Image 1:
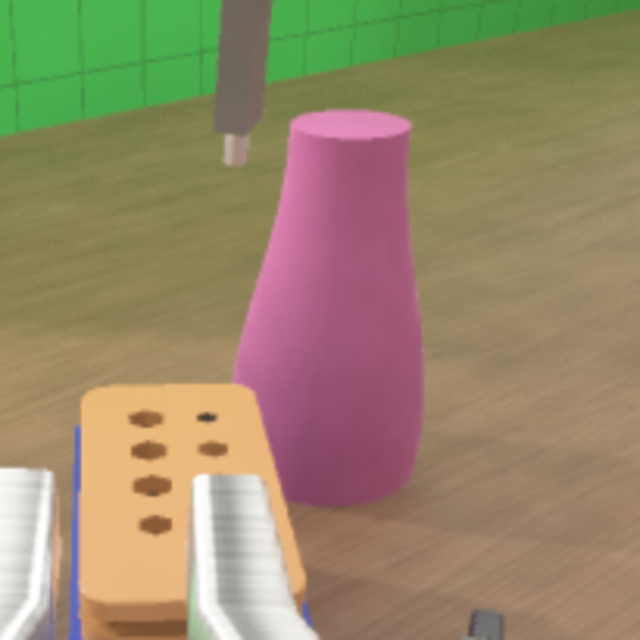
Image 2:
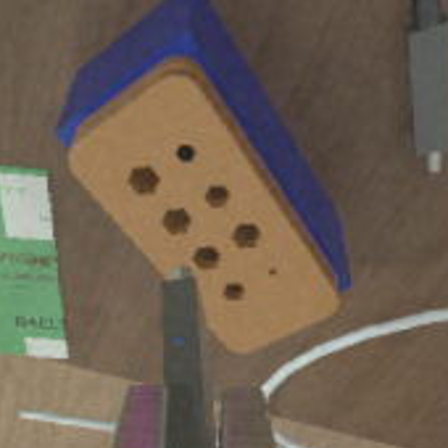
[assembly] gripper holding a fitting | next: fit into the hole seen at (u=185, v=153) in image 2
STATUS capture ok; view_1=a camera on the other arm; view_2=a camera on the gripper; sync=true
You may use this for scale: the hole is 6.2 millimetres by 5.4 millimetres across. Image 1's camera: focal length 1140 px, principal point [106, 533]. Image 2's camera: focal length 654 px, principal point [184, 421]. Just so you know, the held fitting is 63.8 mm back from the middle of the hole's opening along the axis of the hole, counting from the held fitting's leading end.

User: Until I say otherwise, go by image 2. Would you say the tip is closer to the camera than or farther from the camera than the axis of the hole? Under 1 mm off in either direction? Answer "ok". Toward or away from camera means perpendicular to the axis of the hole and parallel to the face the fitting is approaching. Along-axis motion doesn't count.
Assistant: closer
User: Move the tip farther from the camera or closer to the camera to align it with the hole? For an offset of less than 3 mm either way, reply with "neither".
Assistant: farther
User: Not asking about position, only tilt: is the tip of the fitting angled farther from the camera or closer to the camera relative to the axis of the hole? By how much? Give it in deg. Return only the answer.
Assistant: 4° closer
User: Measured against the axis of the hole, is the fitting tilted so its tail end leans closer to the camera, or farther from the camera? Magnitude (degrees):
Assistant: 4° farther
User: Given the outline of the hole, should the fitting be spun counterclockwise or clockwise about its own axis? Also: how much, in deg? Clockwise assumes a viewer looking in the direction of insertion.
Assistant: Can't tell exactly from this view: somewhere between 2° counterclockwise and 38° counterclockwise. I'd look again from closer, or from another side.
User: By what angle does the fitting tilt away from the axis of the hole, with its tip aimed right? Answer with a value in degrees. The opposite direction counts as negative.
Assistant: -6
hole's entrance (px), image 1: [207, 417]
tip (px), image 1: [235, 162]
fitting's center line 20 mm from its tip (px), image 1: [241, 73]
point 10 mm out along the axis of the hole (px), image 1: [208, 382]
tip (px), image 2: [182, 273]
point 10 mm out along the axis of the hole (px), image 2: [184, 170]
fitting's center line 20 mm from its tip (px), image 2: [186, 338]
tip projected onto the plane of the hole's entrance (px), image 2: [194, 136]
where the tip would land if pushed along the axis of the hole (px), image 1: [225, 412]
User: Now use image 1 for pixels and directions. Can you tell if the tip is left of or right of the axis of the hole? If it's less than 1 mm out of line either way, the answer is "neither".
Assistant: right
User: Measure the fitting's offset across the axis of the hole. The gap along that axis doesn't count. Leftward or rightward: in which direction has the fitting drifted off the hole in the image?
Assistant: Rightward
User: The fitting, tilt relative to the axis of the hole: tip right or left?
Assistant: left
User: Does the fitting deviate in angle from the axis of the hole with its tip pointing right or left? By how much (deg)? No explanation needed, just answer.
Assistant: 2° left
